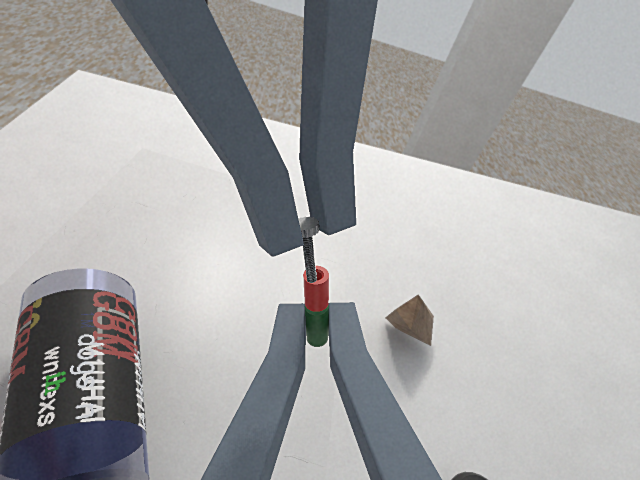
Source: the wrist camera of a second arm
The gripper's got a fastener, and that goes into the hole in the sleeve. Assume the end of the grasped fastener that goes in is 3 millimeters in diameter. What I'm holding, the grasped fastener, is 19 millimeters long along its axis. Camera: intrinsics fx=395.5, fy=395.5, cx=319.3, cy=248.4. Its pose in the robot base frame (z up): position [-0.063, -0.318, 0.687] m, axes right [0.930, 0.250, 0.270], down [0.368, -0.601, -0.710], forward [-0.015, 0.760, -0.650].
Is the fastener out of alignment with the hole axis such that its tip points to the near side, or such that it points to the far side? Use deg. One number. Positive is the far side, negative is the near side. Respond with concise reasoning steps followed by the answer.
If it were straight, the fastener would be seen about 43° from end-on
It's seen about 52° from end-on
Its rear end leans 52 - 43 = 9° to the far side, so its tip points to the near side
Answer: -9
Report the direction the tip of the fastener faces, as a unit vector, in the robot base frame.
[0.37, -0.06, -0.93]
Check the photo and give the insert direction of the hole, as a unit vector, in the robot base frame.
[0.27, 0.07, -0.96]
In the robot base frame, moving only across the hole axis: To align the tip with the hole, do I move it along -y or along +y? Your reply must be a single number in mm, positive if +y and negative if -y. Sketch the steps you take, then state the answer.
Move right ≈ 1.3 mm, along [0.92, 0.28, 0.28]
Move to the far side ≈ 4.0 mm, along [-0.29, 0.96, -0.01]
y: 1.3 × 0.28 + 4.0 × 0.96 = 4.2 mm
Answer: 4.2
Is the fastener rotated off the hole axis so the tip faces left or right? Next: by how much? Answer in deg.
4° right
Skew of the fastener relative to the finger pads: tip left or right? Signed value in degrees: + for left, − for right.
1
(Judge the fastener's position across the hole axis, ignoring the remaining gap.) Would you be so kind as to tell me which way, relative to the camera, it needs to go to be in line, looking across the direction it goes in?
Away from the camera
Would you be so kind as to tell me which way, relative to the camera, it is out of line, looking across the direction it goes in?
Toward the camera
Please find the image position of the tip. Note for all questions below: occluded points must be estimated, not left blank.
x=311, y=280
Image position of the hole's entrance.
x=316, y=274
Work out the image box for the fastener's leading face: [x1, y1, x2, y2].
[306, 276, 317, 283]
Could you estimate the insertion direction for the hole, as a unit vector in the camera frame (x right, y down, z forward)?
[0.01, 0.74, 0.67]
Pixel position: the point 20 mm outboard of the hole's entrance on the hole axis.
x=315, y=222
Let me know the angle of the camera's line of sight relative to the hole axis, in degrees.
44
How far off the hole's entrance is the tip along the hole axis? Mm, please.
2.0 mm
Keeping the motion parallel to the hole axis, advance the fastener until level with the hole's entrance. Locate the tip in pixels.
x=312, y=284
